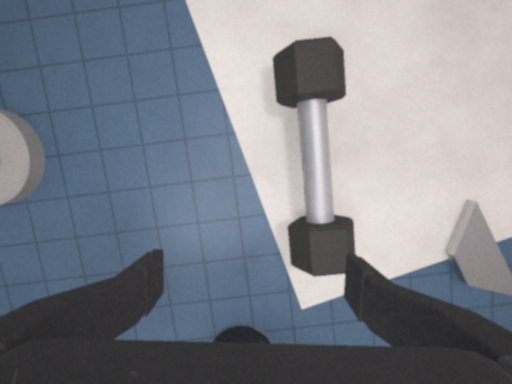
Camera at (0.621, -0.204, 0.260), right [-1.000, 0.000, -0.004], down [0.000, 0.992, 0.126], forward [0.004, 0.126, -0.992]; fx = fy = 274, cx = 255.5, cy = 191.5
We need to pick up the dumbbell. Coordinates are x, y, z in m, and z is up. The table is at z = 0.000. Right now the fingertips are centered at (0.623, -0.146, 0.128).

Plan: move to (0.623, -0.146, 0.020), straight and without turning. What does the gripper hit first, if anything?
The dumbbell
